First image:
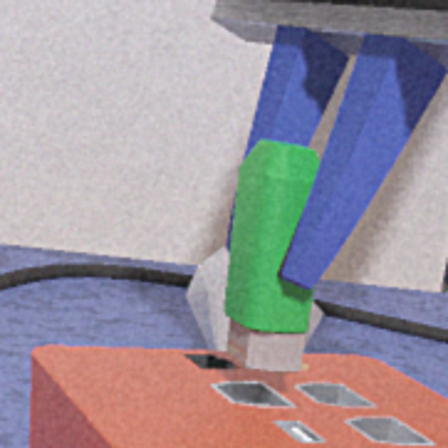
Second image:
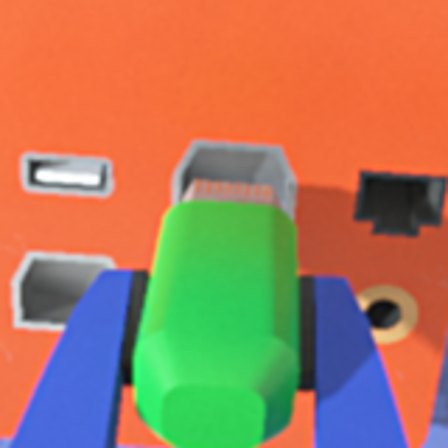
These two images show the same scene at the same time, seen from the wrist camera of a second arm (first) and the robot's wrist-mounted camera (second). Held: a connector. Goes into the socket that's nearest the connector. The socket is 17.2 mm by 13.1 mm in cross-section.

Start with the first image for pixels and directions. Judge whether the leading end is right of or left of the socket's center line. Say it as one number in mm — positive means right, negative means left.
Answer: +1.4

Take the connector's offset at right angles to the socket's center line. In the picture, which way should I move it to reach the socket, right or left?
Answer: left

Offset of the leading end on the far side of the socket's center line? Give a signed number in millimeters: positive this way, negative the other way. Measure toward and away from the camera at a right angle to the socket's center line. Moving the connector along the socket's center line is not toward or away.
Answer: +0.6
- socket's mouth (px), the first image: (250, 393)
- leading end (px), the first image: (260, 361)
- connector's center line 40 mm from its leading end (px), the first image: (283, 181)
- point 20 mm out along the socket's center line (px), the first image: (260, 309)
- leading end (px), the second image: (231, 219)
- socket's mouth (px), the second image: (234, 187)
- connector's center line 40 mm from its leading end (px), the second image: (216, 380)
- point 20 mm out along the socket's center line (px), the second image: (228, 251)
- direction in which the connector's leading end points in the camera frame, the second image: [0.01, -0.52, 0.86]
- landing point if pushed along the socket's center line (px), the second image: (233, 195)
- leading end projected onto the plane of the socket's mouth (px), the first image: (256, 394)
